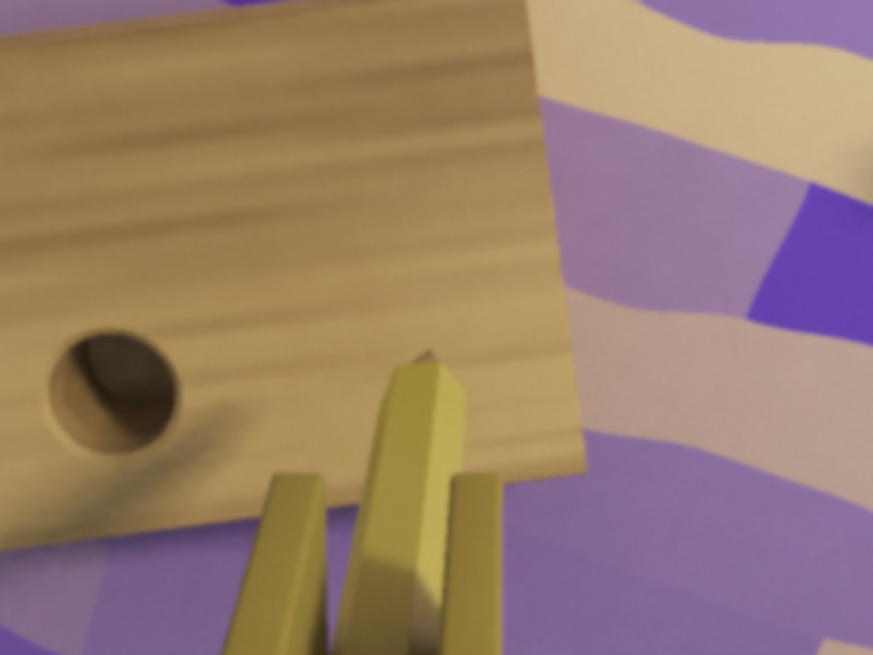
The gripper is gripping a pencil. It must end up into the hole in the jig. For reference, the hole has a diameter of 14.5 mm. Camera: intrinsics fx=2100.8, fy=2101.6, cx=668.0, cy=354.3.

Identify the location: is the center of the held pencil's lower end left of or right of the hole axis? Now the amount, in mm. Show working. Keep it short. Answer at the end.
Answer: Leading end at x=429, y=354, hole at x=111, y=396
Gap along the axis ≈ 31.0 mm
Pushed straight in, it lands at x=439, y=294
Its miss has a component of 332.7 px right
Scale that way ≈ 8.79 px/mm
Offset = 332.7 / 8.79 = 37.8 mm
=> Right, 37.8 mm
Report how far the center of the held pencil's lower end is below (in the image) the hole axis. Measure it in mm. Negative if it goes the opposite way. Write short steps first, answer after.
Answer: Leading end at x=429, y=354, hole at x=111, y=396
Gap along the axis ≈ 31.0 mm
Pushed straight in, it lands at x=439, y=294
Its miss has a component of 96.5 px up in the image
Scale that way ≈ 8.5 px/mm
Offset = 96.5 / 8.5 = 11.4 mm
=> -11.4
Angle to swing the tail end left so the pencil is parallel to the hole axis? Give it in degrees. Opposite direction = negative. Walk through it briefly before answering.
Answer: Leading end at x=429, y=354
50 mm back along its center line: x=407, y=520
If it were straight, that would be at x=404, y=496
The difference has a component of 1.9 px right
At about 12.96 px/mm, that's 1.9 / 12.96 = 0.1 mm
Its tail end leans asin(0.1 / 50) = 0° that way
=> 0
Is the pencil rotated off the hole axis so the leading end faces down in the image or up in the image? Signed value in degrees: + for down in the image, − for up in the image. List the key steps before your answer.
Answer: Leading end at x=429, y=354
50 mm back along its center line: x=407, y=520
If it were straight, that would be at x=404, y=496
The difference has a component of 24.5 px down in the image
At about 12.36 px/mm, that's 24.5 / 12.36 = 2.0 mm
Its tail end leans asin(2.0 / 50) = 2° that way, so its leading end points up in the image
=> -2
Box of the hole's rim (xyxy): [47, 335, 174, 457]
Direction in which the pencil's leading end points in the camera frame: [-0.08, -0.26, 0.96]
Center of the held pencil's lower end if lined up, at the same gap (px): x=53, y=470
